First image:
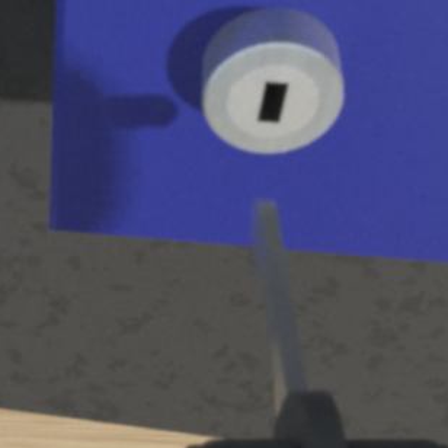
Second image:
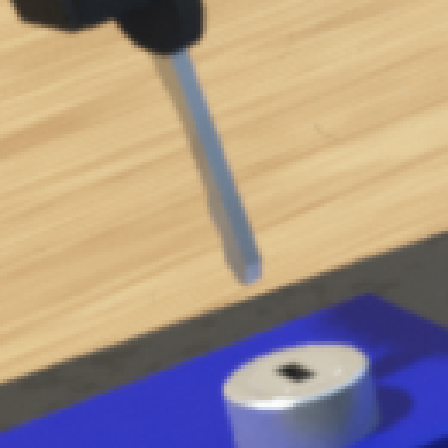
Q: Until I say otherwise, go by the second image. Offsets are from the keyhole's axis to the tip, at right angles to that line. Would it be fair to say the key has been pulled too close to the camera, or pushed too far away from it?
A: pushed
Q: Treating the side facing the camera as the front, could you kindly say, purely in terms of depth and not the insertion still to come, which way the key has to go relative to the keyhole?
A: Toward the front
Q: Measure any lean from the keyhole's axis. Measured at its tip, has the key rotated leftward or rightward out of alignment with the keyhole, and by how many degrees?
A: Rightward, 6°
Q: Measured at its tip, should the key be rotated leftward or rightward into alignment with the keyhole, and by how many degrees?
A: Leftward, 6°
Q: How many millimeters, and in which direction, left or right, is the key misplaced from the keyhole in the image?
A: 2.9 mm, left
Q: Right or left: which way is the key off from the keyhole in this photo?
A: It's off to the left.
